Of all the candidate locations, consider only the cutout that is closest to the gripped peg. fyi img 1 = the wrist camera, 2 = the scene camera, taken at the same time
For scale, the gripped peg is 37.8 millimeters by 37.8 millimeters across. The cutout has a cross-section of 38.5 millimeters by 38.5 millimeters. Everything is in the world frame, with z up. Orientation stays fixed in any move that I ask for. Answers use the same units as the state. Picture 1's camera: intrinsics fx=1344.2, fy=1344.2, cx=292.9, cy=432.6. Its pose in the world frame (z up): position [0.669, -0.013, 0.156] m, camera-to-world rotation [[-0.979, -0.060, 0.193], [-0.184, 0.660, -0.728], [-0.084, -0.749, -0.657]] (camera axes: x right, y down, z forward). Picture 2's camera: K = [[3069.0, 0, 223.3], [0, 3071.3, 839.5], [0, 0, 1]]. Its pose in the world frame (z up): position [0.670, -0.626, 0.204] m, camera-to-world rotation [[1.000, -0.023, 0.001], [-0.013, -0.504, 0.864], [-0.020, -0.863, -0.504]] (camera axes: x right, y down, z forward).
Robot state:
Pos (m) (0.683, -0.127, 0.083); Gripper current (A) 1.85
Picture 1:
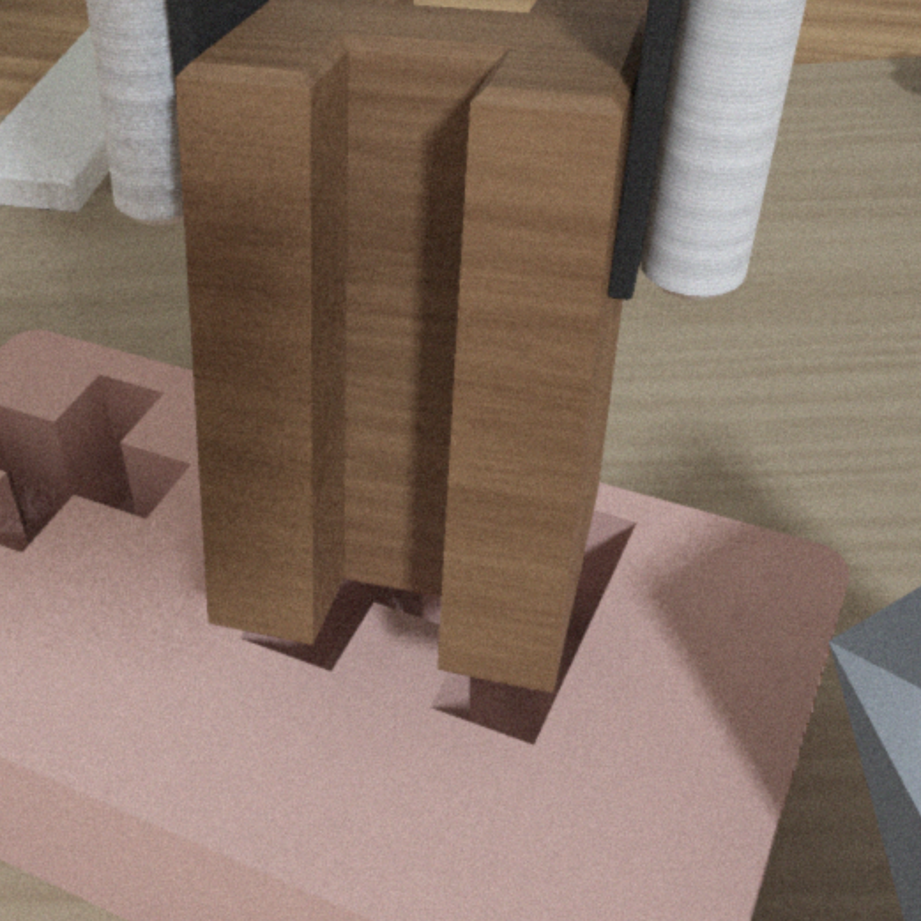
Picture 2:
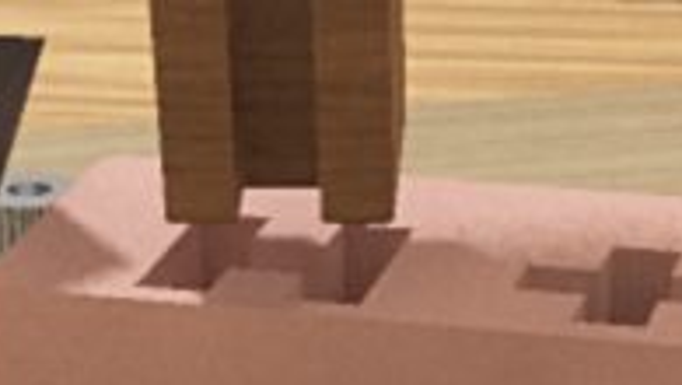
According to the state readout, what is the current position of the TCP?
(0.683, -0.127, 0.083)
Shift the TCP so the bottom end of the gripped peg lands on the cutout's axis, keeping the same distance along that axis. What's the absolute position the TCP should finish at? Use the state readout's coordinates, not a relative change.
(0.681, -0.135, 0.083)
